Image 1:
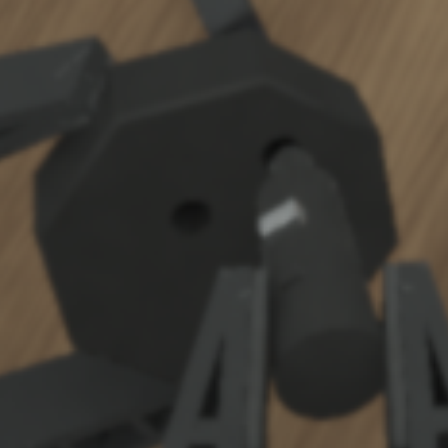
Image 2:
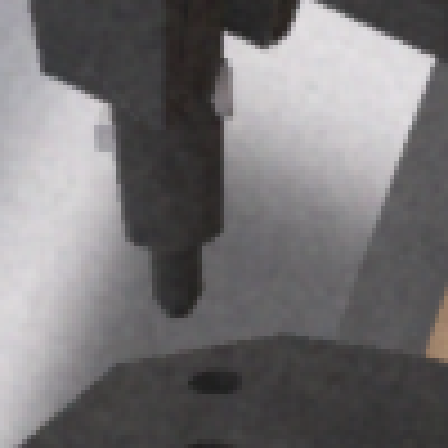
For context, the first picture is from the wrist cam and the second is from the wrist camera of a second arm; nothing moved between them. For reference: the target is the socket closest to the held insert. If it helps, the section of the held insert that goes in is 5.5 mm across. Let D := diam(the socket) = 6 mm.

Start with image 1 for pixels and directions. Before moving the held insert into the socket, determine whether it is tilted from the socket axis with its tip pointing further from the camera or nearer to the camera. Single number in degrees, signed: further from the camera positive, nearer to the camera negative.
0
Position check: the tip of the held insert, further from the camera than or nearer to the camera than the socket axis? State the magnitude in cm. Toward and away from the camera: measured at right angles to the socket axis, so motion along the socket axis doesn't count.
0.45 cm nearer
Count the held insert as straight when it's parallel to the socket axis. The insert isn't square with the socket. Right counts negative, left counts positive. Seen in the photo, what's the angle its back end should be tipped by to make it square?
-6°
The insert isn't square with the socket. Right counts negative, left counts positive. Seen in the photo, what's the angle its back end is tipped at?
6°
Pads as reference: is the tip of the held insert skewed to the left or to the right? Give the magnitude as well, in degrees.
8 degrees left
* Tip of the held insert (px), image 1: (289, 154)
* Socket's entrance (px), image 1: (281, 155)
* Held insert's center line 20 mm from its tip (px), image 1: (307, 247)
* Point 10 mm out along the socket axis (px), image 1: (296, 193)
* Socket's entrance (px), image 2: (216, 382)
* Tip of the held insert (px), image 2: (178, 311)
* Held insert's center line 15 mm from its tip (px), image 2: (171, 184)
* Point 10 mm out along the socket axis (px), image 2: (215, 296)
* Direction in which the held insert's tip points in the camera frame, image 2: [-0.01, 0.92, 0.39]
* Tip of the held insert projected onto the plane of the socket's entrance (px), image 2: (179, 373)
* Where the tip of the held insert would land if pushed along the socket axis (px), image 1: (278, 127)
